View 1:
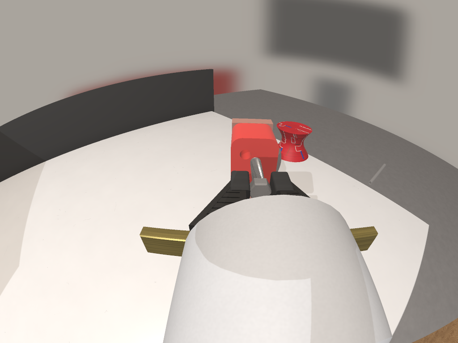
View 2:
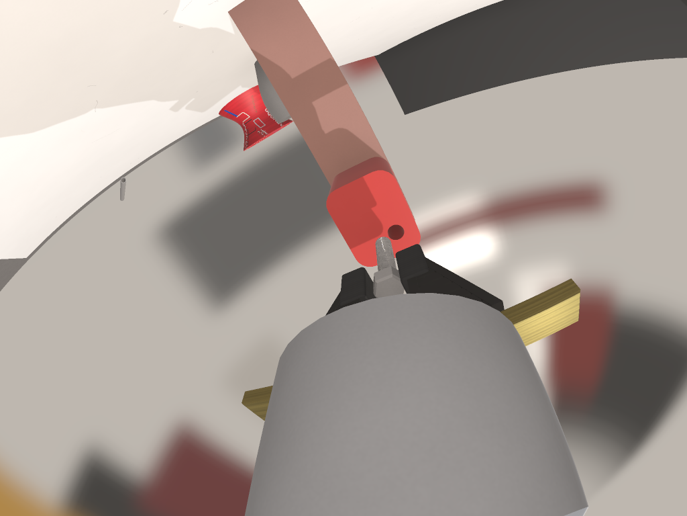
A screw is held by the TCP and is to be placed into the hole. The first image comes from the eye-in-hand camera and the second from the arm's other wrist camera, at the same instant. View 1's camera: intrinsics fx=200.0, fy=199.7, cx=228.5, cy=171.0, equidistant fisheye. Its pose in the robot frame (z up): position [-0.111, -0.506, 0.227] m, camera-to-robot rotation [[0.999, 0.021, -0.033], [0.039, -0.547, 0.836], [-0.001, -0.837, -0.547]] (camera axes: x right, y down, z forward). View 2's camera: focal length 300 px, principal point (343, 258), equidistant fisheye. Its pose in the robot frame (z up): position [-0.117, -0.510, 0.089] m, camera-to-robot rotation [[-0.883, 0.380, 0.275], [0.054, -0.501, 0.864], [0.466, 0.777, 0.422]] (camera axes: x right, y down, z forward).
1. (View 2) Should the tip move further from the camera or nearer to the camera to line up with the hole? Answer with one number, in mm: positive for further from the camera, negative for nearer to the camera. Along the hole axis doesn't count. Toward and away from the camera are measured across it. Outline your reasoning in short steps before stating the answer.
View 2: tip at (383, 243), hole at (395, 232)
View 1: tip at (255, 161), hole at (245, 154)
Let g be the gap along the axis, d the offset away from view 2's camera, and s the offset to the right in view 2
s ≈ -7.2 mm
In view 2 it looks 3.8 mm out along the axis: 0.44 g + 0.9 d + 0.05 s = 3.8
In view 1 it looks 5.8 mm out along the axis: 0.47 g - 0.83 d - 0.3 s = 5.8
Solving: g = 8.5 mm, d = 0.4 mm
So: -0.4
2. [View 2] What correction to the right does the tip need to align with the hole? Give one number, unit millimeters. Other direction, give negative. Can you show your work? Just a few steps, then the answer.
Tip at (383, 243), hole at (395, 232)
Gap along the axis ≈ 8.5 mm
Pushed straight in, it lands at (382, 235)
Its miss has a component of 14.1 px to the left
Scale that way ≈ 1.95 px/mm
Offset = 14.1 / 1.95 = 7.2 mm
So: 7.2
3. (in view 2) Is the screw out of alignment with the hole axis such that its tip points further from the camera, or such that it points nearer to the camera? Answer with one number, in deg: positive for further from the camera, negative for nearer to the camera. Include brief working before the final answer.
If it were straight, the screw would be seen about 28° from end-on
It's seen about 29° from end-on
Its rear end leans 29 - 28 = 1° further from the camera, so its tip points nearer to the camera
So: -1
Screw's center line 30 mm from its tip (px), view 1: (259, 185)
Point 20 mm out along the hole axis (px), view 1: (246, 168)
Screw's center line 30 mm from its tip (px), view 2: (388, 279)
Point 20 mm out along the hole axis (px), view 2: (400, 251)
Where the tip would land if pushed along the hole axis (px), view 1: (254, 156)
